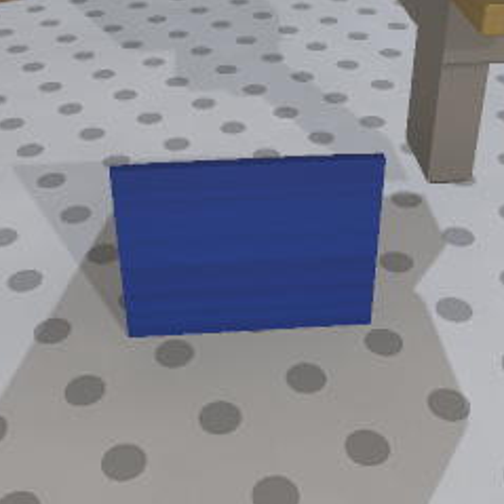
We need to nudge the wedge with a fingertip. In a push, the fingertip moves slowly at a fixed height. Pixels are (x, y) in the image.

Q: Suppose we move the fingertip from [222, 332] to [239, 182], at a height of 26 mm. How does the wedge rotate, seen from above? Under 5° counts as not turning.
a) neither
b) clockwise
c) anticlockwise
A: a

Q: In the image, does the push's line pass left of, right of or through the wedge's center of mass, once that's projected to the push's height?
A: Through it

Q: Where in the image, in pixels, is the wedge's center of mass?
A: [241, 212]

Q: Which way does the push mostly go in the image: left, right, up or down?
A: up
